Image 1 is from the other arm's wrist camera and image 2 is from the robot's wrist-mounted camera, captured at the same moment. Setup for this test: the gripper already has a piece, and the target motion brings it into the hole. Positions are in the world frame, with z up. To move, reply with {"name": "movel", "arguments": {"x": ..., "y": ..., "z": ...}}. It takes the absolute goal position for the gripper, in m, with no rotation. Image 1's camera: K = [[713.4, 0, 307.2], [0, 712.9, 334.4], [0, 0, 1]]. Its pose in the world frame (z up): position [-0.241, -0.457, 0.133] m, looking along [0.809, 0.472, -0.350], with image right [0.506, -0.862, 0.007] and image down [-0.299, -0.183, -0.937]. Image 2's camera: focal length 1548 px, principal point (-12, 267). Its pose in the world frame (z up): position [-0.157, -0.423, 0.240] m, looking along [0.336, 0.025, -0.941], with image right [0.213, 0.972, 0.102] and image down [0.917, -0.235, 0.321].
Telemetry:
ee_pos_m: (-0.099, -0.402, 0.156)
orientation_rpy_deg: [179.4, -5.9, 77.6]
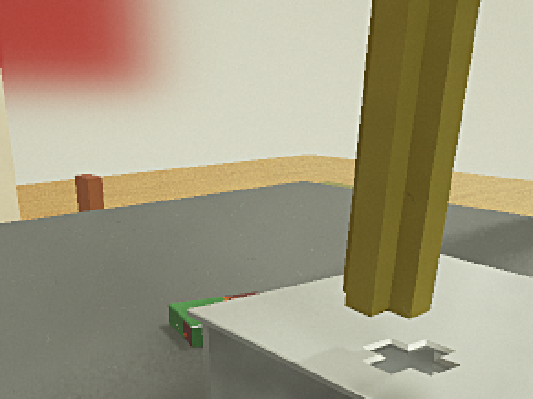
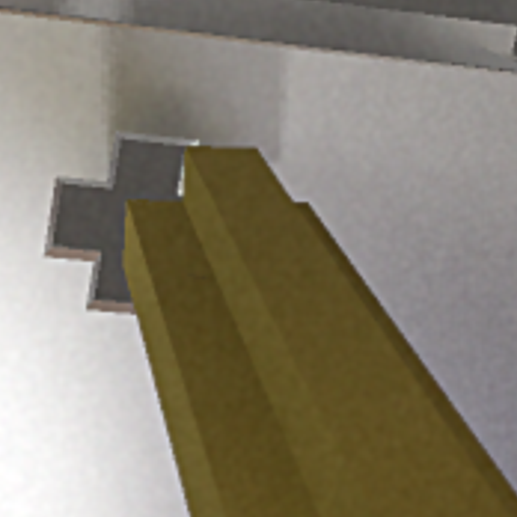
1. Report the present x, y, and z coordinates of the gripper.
(-0.099, -0.402, 0.156)
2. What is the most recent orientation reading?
[179.4, -5.9, 77.6]
